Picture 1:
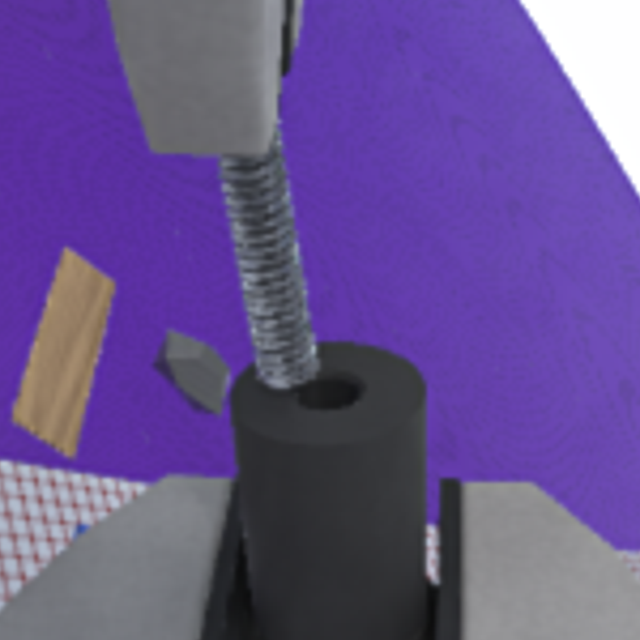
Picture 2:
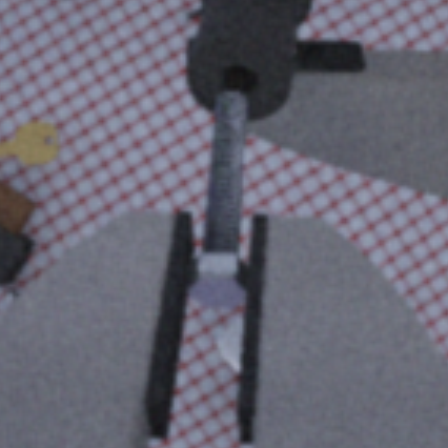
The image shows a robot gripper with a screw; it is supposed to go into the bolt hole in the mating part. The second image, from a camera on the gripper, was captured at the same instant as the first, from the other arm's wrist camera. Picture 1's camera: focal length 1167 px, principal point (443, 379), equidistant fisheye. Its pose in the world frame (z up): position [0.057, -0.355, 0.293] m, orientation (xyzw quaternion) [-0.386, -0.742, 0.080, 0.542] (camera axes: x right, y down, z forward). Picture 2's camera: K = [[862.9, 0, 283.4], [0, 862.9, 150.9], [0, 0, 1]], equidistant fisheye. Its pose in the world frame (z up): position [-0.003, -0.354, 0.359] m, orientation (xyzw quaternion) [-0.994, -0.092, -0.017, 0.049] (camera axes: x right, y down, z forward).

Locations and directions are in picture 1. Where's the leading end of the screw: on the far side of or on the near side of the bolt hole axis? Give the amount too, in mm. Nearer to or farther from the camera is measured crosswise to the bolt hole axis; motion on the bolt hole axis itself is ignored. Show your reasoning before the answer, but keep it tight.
Picture 1: leading end at (288, 372), bolt hole at (327, 389)
Picture 2: leading end at (231, 102), bolt hole at (238, 81)
Let g be the gap along the axis, d the offset away from picture 1's camera, and s the offset to the right in picture 1
s ≈ -2.4 mm
In picture 1 it looks 1.3 mm out along the axis: 0.86 g + 0.52 d + 0.01 s = 1.3
In picture 2 it looks -0.3 mm across the axis (right is positive): -0.96 d - 0.28 s = -0.3
Solving: g = 0.9 mm, d = 1.0 mm
Final answer: Far side, 1.0 mm
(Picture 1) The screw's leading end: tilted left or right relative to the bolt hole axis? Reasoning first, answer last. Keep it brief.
Leading end at (288, 372)
10 mm back along its center line: (264, 236)
If it were straight, that would be at (279, 230)
The difference has a component of 15.0 px left
At about 16.44 px/mm, that's 15.0 / 16.44 = 0.9 mm
Its tail end leans asin(0.9 / 10) = 5° that way, so its leading end points right
Final answer: Right
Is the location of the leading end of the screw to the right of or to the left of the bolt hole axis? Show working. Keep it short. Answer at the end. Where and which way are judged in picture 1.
Leading end at (288, 372), bolt hole at (327, 389)
Gap along the axis ≈ 0.9 mm
Pushed straight in, it lands at (289, 384)
Its miss has a component of 37.6 px left
Scale that way ≈ 15.36 px/mm
Offset = 37.6 / 15.36 = 2.4 mm
Final answer: Left
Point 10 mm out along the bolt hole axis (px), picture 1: (320, 248)
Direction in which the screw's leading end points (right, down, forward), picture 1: [0.08, 0.82, 0.57]
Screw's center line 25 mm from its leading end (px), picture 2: (218, 271)
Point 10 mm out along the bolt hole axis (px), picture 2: (227, 135)
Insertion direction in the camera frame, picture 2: [0.08, -0.67, 0.74]
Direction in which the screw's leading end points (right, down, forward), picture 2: [0.01, -0.73, 0.68]
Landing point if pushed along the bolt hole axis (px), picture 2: (232, 97)
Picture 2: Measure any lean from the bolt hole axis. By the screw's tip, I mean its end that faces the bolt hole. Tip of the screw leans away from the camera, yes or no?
No
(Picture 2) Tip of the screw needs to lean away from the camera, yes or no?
Yes
